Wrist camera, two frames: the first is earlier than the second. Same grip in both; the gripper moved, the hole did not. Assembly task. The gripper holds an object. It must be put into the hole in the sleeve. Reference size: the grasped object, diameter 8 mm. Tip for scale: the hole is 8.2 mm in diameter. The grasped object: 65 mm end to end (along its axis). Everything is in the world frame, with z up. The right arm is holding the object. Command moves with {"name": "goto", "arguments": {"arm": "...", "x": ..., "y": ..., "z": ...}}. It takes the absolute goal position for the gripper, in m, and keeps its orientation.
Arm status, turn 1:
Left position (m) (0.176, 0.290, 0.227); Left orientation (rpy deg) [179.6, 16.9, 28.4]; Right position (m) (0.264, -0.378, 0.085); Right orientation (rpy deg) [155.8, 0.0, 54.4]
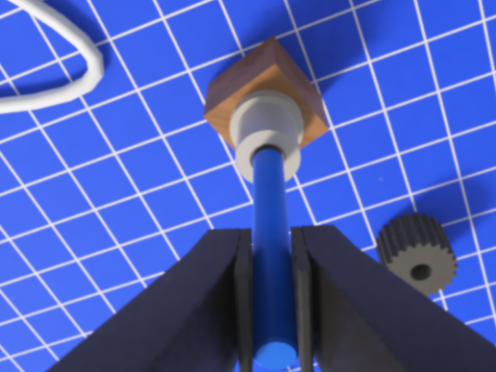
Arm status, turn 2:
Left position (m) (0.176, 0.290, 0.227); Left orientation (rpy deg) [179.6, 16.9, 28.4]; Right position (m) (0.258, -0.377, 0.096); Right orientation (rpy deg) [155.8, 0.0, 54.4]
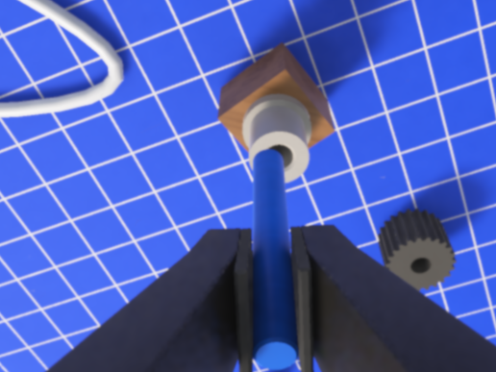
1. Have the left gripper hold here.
{"name": "goto", "arguments": {"arm": "left", "x": 0.176, "y": 0.290, "z": 0.227}}
